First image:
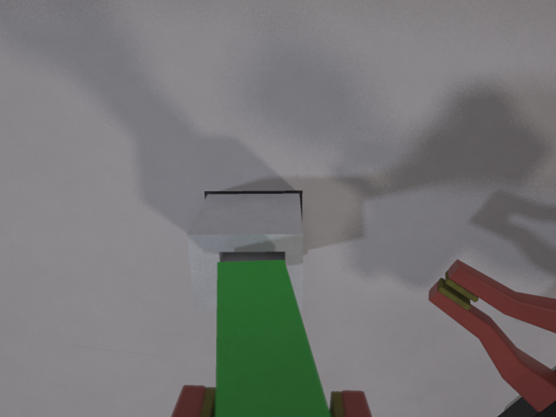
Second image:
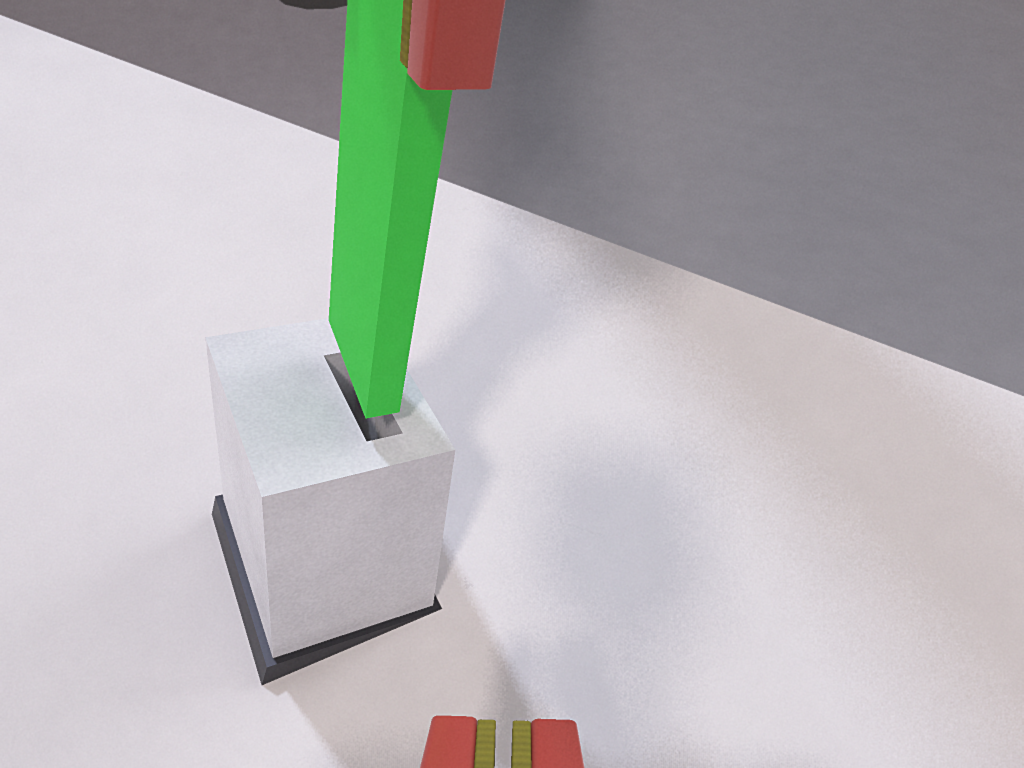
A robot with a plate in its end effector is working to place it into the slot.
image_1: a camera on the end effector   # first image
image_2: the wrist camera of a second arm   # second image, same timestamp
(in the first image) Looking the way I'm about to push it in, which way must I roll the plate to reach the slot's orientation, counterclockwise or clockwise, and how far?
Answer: Counterclockwise, 2°.
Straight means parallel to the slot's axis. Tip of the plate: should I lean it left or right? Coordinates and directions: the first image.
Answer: Right.
